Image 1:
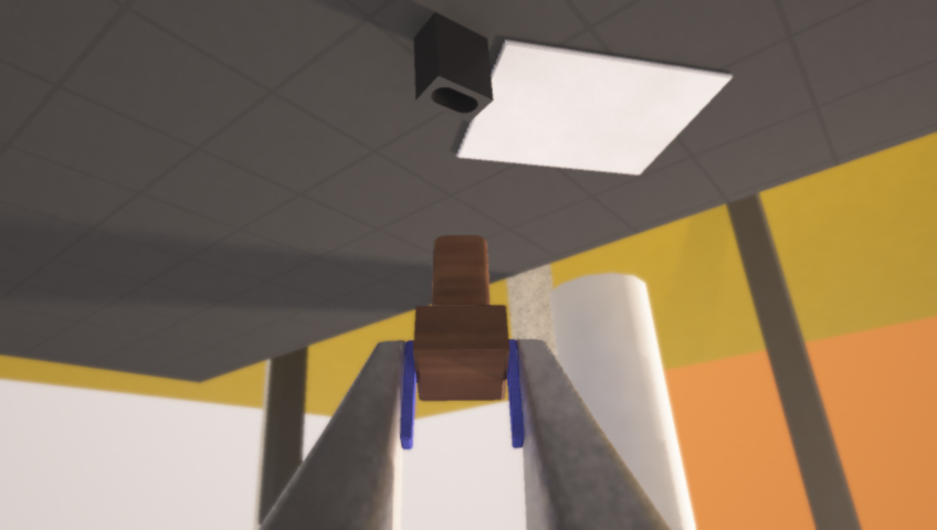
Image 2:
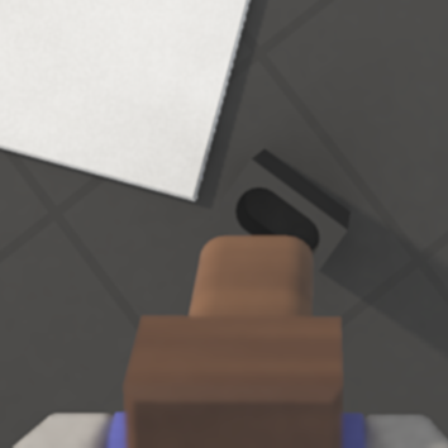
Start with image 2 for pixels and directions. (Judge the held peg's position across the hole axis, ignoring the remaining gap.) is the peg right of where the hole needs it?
yes
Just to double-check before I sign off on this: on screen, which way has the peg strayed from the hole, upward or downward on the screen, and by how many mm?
Upward, 2 mm
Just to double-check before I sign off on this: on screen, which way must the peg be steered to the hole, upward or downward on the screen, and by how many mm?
Downward, 2 mm
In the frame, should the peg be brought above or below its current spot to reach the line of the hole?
Below
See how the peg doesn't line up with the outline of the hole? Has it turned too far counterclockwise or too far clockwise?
counterclockwise
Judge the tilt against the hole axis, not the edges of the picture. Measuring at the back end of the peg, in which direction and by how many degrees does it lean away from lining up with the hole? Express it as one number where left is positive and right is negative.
-2°
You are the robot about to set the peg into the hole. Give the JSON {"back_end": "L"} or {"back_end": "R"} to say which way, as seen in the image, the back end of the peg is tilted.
{"back_end": "R"}
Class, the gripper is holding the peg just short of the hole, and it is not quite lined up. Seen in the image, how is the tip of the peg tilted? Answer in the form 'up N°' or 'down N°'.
up 20°
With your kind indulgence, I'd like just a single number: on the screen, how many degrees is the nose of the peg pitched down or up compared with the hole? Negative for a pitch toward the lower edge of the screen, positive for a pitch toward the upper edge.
+20°
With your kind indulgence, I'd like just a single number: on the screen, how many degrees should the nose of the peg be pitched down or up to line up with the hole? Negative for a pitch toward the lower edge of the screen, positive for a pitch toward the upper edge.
-20°
